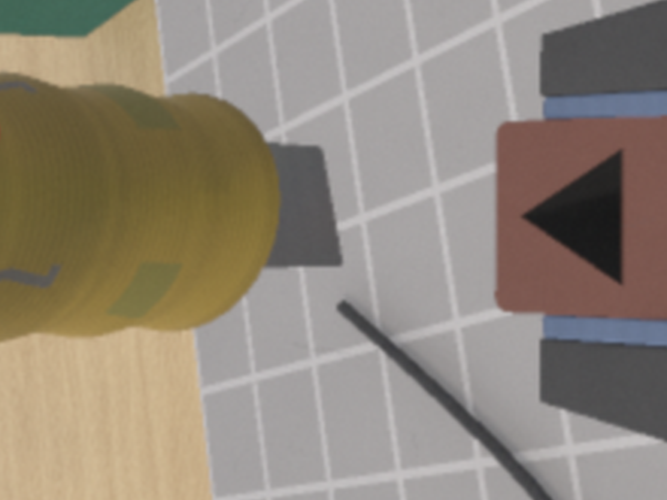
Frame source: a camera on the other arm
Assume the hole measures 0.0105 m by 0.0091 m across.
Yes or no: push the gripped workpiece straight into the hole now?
No. Twist the gripped workpiece 14° clockwise, as seen from its rear end. Move the gripped workpiece 12.3 mm toward the camera. Then push it straight in.
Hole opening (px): x=588, y=216
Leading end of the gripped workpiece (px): x=308, y=214
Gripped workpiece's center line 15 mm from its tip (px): x=150, y=211
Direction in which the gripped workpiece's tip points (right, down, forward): [0.56, 0.08, 0.83]
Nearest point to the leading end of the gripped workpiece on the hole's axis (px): x=454, y=215
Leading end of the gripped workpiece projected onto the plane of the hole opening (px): x=453, y=215
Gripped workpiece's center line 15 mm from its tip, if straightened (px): x=153, y=213
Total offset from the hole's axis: 12.3 mm
